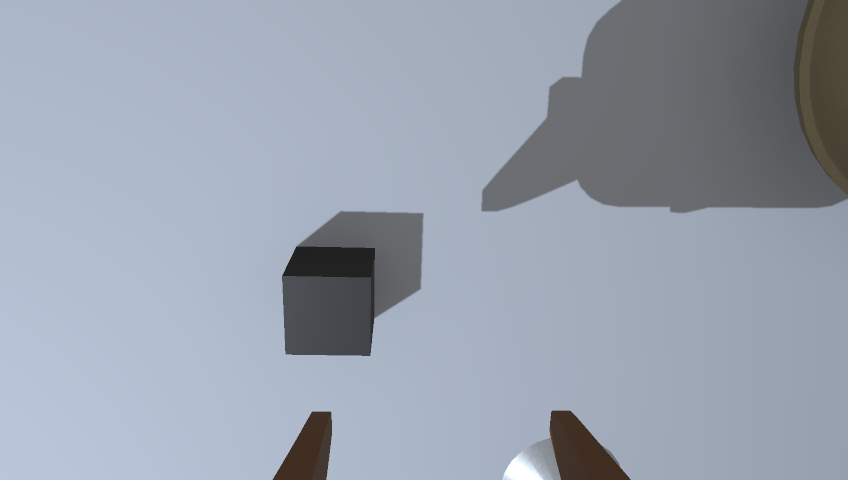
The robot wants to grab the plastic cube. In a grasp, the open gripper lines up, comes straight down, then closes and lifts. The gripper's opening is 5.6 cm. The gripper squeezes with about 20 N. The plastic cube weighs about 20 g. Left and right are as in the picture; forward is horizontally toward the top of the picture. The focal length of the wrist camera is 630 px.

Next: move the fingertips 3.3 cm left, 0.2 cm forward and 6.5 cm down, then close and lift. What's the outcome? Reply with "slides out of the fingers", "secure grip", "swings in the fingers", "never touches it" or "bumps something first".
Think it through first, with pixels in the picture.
Open fingertips: (256, 307) and (416, 307)
Their height above the table: 1.2 cm
Way in: clear.
The fingers overlap it by 1.6 cm from their tips.
Width at the pads: 2.7 cm
Once gripped, the pads press on it head-on.
Weight: about 20 g
Center of mass: (332, 299), 0.4 cm horizontally from the middle of where it's gripped
The pads can hold that.
Answer: secure grip
